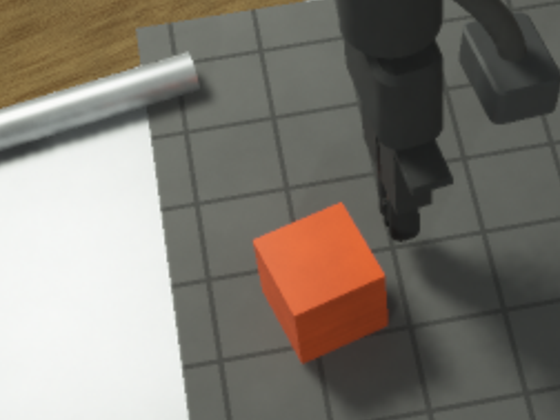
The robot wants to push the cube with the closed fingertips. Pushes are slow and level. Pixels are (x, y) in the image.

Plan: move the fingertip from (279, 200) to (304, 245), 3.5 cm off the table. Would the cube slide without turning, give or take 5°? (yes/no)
yes
